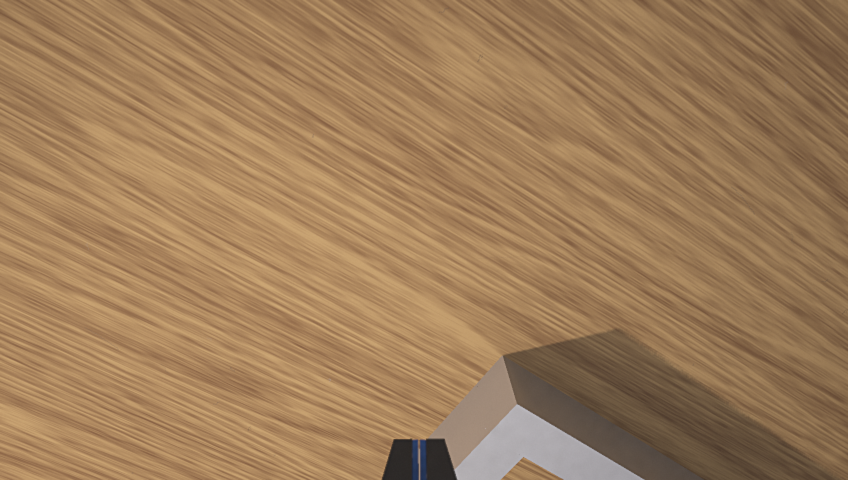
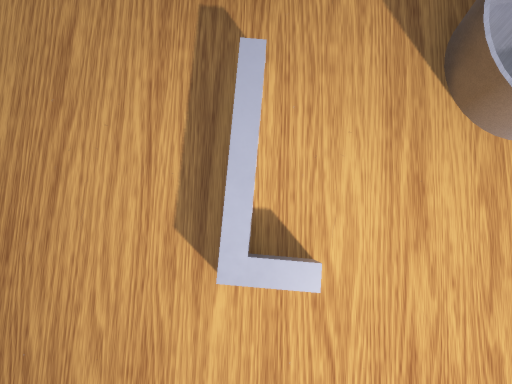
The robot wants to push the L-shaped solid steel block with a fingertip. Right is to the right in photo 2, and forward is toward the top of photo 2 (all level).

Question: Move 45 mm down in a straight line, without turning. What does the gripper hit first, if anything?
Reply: Nothing
